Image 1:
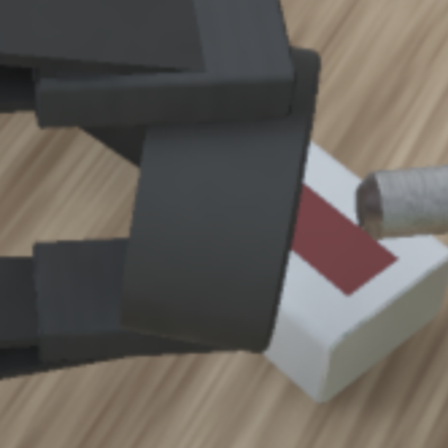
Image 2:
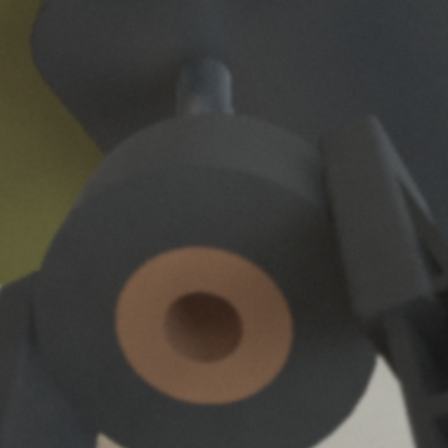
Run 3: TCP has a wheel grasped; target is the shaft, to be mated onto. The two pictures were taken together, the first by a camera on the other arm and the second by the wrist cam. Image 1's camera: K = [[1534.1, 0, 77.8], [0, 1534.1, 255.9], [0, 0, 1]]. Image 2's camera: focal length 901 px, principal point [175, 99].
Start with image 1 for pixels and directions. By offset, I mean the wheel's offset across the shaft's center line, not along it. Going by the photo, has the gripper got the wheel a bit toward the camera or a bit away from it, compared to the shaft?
A bit toward the camera, 1.1 mm.
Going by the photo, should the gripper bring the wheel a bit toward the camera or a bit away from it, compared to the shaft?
A bit away from the camera, 1.1 mm.
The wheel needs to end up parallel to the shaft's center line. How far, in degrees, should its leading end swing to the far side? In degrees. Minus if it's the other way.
10
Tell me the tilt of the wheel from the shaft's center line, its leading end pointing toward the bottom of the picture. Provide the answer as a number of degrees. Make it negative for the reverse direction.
15
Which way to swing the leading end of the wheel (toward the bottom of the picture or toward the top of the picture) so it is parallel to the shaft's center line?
Up
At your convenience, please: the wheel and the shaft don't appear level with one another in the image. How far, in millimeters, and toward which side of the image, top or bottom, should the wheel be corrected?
Toward the bottom, 1.0 mm
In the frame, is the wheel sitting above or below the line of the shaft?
Above
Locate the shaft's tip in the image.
[359, 206]
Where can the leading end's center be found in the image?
[293, 204]
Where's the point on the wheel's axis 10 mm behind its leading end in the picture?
[212, 190]
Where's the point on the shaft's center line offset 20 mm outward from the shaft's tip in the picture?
[198, 220]
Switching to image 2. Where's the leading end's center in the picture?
[218, 252]
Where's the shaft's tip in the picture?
[207, 213]
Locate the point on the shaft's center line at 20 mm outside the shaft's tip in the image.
[209, 326]
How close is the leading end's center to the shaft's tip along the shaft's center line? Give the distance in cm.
0.84 cm
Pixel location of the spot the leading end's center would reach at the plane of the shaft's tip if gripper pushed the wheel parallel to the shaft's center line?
[216, 208]
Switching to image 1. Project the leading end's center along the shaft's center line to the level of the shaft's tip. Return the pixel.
[361, 198]
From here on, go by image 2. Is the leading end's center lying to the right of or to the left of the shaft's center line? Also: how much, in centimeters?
Right, 0.13 cm
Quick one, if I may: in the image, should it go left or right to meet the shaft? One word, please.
left
